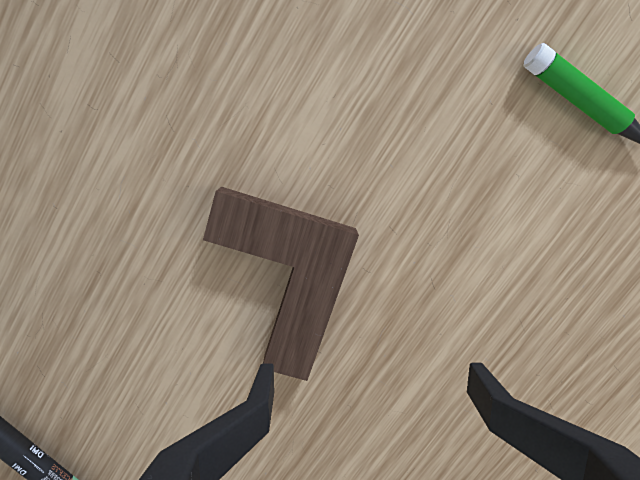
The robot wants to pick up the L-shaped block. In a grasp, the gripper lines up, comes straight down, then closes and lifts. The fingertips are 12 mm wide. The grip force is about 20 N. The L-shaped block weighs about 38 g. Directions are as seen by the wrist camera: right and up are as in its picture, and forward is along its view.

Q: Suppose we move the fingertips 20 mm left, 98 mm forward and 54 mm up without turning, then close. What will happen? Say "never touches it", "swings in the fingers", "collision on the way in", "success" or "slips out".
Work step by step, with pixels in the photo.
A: Open fingertips: (256, 226) and (372, 226)
Their height above the table: 2 mm
Way in: a finger hits the L-shaped block at (244, 222).
Answer: collision on the way in

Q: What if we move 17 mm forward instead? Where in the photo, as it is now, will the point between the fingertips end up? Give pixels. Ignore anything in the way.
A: (366, 364)

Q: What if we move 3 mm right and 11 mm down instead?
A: (379, 412)

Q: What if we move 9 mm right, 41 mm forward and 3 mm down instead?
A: (380, 355)

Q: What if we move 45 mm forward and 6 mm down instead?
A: (359, 358)

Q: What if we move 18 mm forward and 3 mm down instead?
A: (365, 372)

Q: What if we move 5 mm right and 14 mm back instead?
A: (392, 393)

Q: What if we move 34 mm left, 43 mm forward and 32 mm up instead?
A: (280, 274)

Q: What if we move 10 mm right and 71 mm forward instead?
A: (375, 333)
